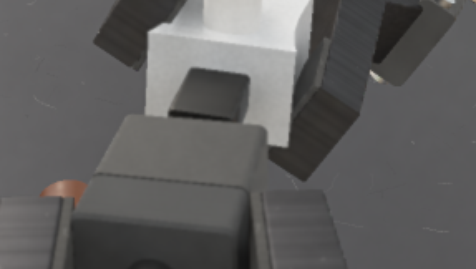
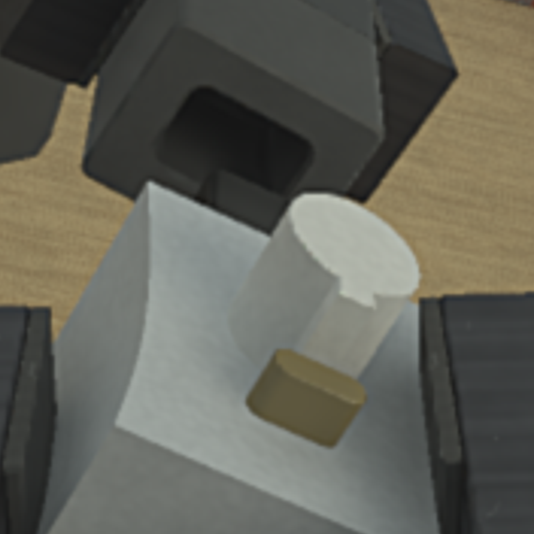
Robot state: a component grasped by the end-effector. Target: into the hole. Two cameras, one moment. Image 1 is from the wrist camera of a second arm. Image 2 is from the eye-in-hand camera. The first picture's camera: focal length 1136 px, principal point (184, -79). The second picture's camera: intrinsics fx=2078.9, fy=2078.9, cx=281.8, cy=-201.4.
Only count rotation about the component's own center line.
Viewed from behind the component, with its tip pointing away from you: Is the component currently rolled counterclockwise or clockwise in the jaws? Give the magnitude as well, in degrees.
29° clockwise
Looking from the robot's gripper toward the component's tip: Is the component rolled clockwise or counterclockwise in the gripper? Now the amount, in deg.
29° clockwise
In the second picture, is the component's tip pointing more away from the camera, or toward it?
away
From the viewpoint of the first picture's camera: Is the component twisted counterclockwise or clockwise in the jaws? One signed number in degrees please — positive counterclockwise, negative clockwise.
29
